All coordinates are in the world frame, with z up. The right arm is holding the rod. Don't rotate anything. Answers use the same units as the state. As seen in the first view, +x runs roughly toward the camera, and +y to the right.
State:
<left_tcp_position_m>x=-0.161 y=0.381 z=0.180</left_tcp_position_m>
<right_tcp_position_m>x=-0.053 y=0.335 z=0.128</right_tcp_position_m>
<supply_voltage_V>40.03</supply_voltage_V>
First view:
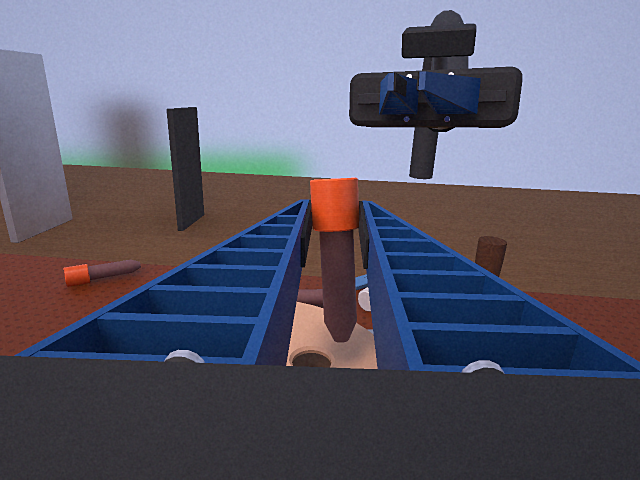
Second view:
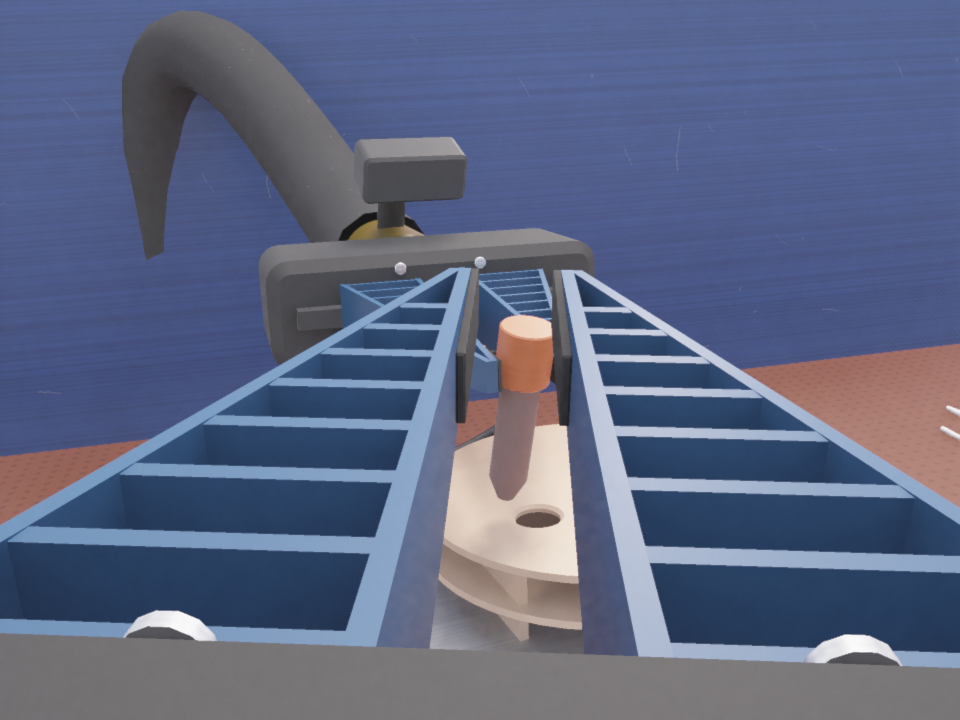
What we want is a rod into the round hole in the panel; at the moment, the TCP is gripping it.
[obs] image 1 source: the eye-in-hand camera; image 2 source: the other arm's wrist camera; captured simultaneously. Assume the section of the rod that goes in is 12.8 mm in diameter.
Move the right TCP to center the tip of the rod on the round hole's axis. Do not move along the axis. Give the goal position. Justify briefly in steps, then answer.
Now at x=-0.053 y=0.335 z=0.128
Move by x=0.000 y=-0.011 z=0.000
x: -0.053 + 0.000 = -0.053
y: 0.335 - 0.011 = 0.324
z: 0.128 + 0.000 = 0.128
Answer: x=-0.053 y=0.324 z=0.128
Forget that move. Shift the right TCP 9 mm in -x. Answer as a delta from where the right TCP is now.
x=-0.009 y=0.000 z=0.000
